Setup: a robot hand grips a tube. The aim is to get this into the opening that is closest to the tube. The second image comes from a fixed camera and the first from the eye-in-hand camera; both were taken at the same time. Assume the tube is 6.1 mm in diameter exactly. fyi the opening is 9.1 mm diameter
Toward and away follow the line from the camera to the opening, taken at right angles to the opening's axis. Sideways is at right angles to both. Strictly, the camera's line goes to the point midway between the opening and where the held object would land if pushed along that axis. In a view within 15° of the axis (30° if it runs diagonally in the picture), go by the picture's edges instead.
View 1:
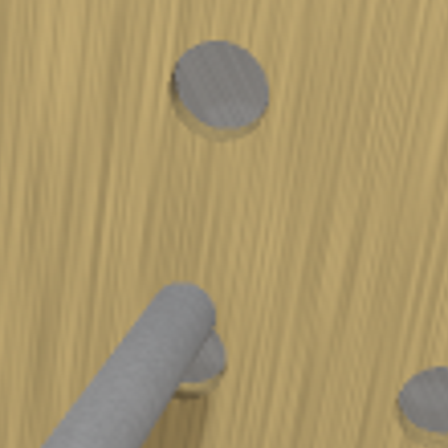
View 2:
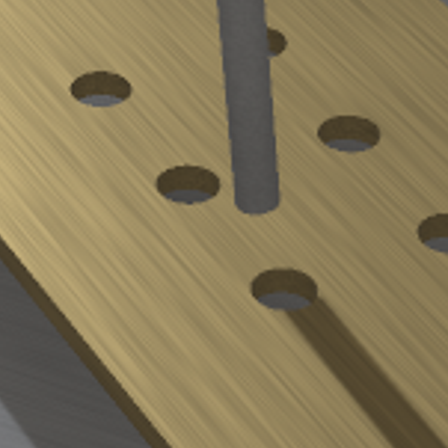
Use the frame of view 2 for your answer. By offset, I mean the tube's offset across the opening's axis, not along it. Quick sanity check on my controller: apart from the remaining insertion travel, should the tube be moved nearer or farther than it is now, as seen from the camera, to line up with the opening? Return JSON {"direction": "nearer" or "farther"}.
{"direction": "nearer"}
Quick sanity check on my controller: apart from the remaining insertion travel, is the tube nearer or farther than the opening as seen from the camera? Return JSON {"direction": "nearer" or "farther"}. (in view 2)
{"direction": "farther"}
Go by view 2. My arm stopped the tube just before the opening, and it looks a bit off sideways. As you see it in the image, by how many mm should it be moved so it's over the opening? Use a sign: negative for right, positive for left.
-4 mm
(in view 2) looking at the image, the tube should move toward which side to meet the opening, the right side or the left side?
the right side
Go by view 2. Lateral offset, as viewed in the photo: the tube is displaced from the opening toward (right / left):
Left
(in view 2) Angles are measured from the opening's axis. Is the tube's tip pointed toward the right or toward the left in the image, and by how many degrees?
Toward the right, 6°
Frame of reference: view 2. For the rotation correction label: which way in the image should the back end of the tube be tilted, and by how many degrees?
Right, 6°
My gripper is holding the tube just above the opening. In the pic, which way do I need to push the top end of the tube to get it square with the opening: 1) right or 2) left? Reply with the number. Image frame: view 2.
1
